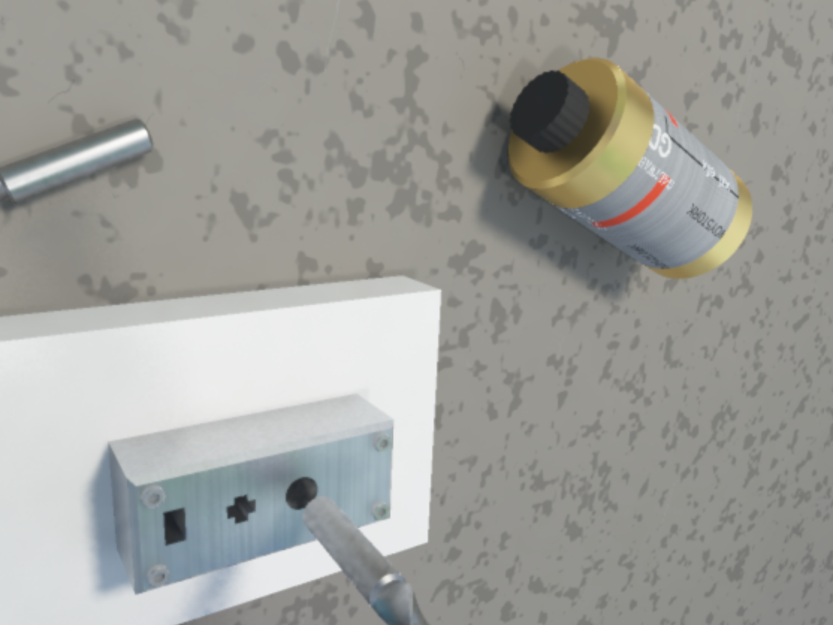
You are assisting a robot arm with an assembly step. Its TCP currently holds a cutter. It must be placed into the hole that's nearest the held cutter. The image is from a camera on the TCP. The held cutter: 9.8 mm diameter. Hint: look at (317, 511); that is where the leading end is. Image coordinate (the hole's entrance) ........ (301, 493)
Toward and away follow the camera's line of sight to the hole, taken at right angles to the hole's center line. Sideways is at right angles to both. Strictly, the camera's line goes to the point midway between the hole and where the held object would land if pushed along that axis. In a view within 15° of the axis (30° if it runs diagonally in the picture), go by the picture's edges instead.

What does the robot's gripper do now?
It's lined up and straight, so slide it straight in.
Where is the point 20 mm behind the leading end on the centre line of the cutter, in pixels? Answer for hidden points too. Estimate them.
(350, 549)
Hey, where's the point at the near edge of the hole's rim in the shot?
(292, 483)
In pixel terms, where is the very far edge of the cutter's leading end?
(325, 519)
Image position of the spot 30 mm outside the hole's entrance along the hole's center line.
(352, 547)
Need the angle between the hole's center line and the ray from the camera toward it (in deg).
38
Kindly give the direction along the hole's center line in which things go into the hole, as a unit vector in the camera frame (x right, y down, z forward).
[-0.51, -0.25, 0.82]
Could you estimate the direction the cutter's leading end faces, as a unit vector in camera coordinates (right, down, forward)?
[-0.49, -0.25, 0.83]
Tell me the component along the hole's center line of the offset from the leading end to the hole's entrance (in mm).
10.6
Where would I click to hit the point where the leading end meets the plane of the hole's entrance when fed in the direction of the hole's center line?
(301, 493)
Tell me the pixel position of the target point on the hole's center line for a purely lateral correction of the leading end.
(318, 510)
